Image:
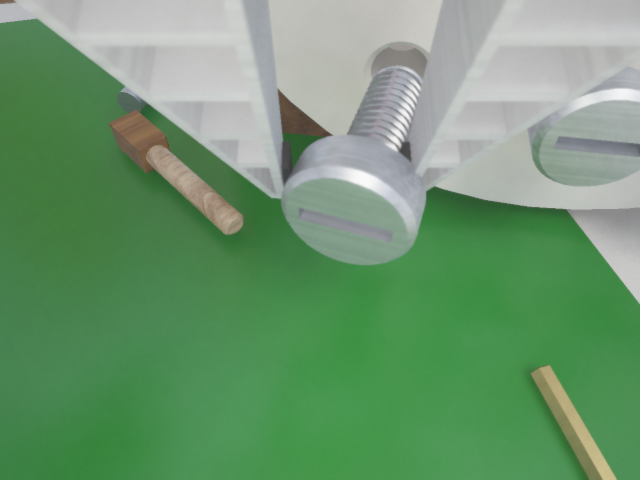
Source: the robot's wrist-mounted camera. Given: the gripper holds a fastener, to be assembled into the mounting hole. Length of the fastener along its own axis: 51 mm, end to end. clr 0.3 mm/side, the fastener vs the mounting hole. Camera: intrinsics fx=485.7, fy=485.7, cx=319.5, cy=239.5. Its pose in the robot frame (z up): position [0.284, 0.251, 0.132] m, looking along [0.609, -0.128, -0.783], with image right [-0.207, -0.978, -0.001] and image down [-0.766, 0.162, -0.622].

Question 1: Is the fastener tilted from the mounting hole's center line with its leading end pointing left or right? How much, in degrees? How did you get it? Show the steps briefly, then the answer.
Leading end at [398, 89]
50 mm back along its center line: [345, 222]
If it were straight, that would be at [385, 228]
The difference has a component of 40.7 px left
At about 4.71 px/mm, that's 40.7 / 4.71 = 8.6 mm
Its back end leans asin(8.6 / 50) = 10° that way, so its leading end points right
Answer: Right, 10°
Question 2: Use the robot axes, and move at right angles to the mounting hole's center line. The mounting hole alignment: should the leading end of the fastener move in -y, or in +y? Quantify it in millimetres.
0.0 mm
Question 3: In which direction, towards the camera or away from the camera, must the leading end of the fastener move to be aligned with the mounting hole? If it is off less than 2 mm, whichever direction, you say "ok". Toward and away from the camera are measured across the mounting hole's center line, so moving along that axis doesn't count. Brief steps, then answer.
Leading end at [398, 89], mounting hole at [399, 75]
Gap along the axis ≈ 7.1 mm
Pushed straight in, it lands at [399, 75]
Its miss has a component of 0.6 px towards the camera
Scale that way ≈ 3.15 px/mm
Offset = 0.6 / 3.15 = 0.2 mm
Answer: ok
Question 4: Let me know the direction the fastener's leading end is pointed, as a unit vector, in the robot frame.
[0.86, -0.51, 0.01]
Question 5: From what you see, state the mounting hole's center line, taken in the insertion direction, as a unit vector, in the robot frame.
[0.94, -0.35, 0.00]
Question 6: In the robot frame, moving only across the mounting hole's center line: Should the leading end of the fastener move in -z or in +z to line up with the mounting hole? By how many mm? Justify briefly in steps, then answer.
Move right ≈ 0.0 mm, along [-0.35, -0.93, 0.05]
Move away from the camera ≈ 0.2 mm, along [-0.02, -0.04, -1.00]
z: 0.0 × 0.05 + 0.2 × -1.0 = -0.2 mm
Answer: -z, 0.2 mm
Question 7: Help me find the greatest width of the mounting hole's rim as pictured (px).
59 px
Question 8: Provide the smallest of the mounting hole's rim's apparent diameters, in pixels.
51 px
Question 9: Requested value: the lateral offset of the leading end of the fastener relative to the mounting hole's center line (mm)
0.2 mm
